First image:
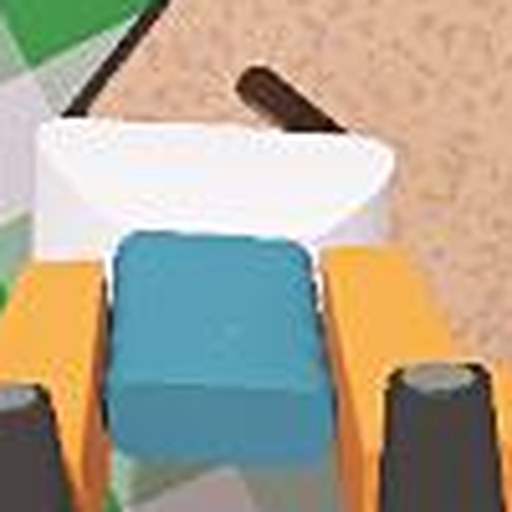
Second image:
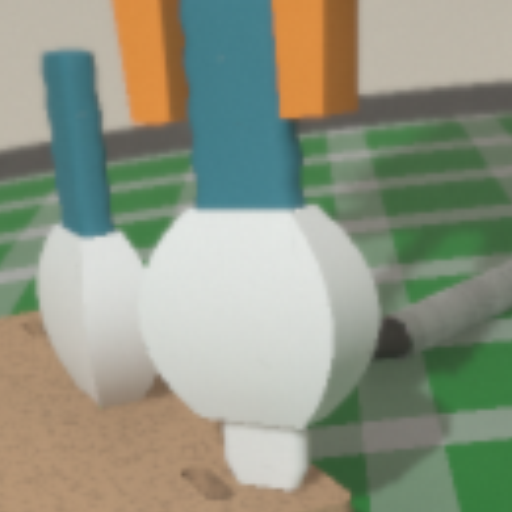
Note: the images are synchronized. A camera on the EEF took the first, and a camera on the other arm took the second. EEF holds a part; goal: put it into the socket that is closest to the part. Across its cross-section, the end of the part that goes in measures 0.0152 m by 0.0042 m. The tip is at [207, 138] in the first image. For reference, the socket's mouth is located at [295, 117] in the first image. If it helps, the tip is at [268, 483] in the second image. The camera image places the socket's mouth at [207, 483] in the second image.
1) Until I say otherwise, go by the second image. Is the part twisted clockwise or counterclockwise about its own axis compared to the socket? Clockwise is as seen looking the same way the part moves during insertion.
Counterclockwise

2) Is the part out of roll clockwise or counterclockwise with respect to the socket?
Counterclockwise

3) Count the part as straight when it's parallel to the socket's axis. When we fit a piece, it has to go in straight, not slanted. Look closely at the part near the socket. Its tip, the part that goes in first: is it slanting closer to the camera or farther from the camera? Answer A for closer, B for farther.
A

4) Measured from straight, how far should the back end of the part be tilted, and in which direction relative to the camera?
4.8°, toward the camera

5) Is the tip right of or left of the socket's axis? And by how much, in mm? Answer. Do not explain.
9.8 mm right

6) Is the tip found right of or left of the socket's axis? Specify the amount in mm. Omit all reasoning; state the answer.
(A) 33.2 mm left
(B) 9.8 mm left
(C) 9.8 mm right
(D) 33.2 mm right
C

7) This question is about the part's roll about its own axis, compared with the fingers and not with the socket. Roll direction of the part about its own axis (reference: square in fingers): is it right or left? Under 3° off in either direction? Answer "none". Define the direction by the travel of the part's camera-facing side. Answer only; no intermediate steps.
Left

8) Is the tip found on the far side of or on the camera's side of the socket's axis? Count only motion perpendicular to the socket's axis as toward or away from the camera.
Camera's side

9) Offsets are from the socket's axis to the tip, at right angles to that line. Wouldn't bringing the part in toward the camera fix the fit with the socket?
No

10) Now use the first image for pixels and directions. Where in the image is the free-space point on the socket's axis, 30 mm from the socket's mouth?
[303, 173]

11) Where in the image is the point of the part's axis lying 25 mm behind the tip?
[210, 204]

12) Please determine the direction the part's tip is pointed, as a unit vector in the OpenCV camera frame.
[0.01, -0.37, 0.93]

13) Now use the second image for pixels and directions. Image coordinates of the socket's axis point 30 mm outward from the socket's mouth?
[190, 306]

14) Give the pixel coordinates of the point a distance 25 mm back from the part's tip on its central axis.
[258, 331]

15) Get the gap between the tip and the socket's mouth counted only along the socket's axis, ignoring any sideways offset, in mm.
0.4

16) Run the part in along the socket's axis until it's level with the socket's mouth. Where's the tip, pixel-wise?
[268, 486]

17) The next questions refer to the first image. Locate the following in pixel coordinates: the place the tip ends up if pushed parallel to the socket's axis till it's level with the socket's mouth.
[207, 137]

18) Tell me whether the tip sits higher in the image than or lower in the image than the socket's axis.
Lower

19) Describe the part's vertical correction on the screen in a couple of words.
Move it up
